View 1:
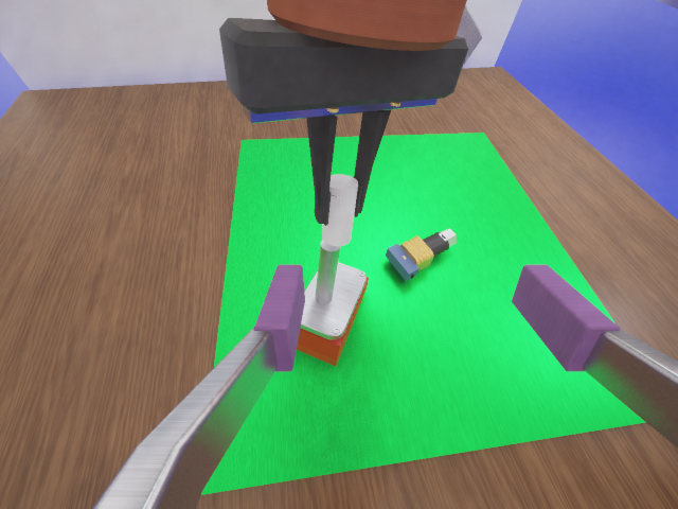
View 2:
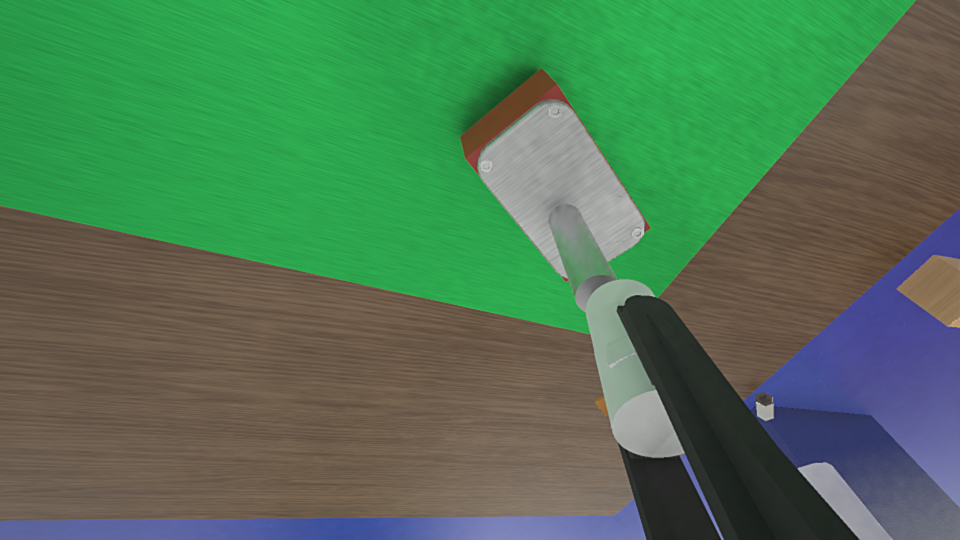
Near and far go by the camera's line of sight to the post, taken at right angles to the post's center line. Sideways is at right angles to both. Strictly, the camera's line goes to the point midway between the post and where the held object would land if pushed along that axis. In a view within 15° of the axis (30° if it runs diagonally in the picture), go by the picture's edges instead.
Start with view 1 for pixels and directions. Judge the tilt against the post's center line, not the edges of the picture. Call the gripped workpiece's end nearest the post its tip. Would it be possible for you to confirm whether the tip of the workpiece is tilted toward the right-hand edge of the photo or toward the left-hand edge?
It is tilted toward the right-hand edge.
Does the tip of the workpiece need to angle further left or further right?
Further left
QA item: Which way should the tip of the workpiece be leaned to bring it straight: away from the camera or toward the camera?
The tip should be leaned 4° away from the camera.
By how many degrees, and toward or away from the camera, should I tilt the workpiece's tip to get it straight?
4 degrees, away from the camera.
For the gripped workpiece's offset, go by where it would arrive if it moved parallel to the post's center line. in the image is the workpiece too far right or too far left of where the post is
too far right
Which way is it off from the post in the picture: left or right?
Right
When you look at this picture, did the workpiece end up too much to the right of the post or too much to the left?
right
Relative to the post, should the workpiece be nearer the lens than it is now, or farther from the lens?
Farther
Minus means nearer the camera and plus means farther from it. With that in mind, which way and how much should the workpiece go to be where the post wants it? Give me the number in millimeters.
+2.3 mm
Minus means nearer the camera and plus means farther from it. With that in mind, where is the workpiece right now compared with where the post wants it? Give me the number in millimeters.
-2.3 mm
